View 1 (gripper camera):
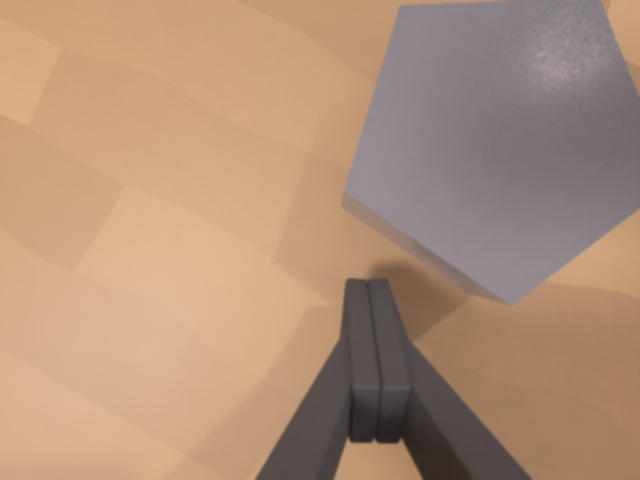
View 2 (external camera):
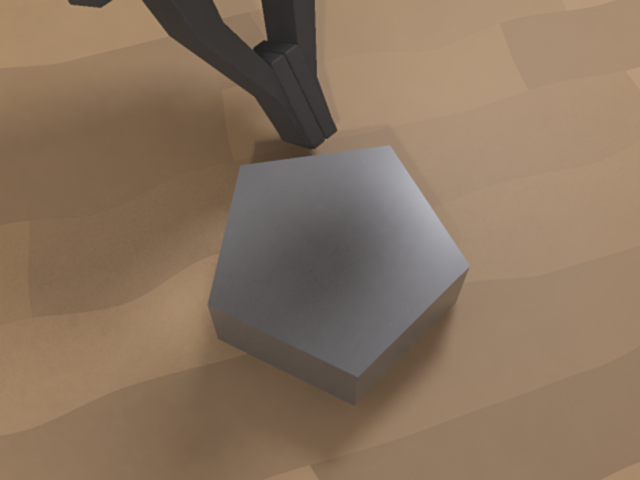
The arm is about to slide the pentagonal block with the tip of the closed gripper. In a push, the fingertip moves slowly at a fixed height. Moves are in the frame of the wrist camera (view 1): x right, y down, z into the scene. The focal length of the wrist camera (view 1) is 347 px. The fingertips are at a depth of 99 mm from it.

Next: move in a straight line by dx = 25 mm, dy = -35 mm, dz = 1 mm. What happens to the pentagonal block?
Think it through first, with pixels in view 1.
The push goes from [364, 305] to [452, 182].
In view 1, it goes mostly up.
The center of mass is at [479, 151]. Projected to the push's height, it's at [471, 156].
The push's line passes through the center of mass.
Pushing up, through the center of mass, slides it with almost no turn.
Answer: It slides along with almost no turn.

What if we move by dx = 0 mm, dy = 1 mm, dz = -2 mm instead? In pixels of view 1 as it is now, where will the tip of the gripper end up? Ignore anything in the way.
[365, 311]

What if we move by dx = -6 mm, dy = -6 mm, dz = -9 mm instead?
[347, 288]
